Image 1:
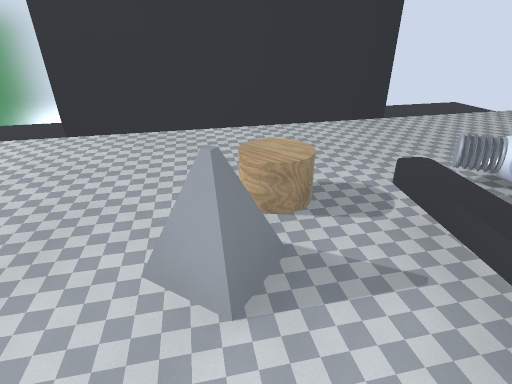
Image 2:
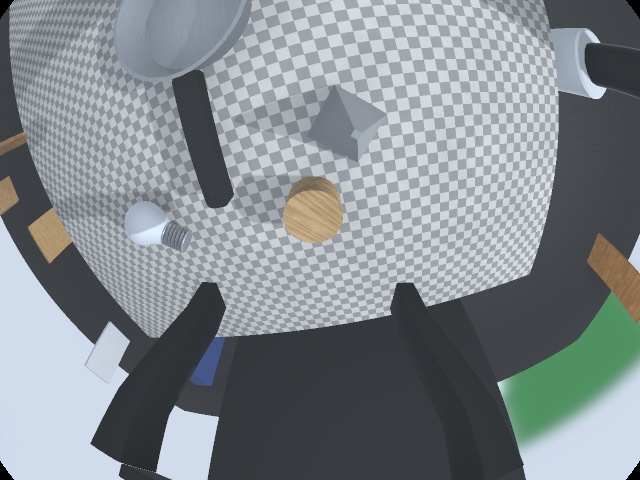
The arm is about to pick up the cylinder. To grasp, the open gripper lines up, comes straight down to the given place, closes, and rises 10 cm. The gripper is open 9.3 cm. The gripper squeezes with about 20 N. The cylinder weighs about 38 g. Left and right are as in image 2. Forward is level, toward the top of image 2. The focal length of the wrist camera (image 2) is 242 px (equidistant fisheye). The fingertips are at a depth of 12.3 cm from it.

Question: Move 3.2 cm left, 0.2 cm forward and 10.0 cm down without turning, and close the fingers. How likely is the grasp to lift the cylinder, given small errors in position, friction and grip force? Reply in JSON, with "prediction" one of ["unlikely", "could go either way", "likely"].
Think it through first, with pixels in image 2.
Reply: Open fingertips: [225, 210] and [329, 208]
Their height above the table: 2.1 cm
Way in: a finger hits the cylinder at [340, 225].
Answer: {"prediction": "unlikely"}
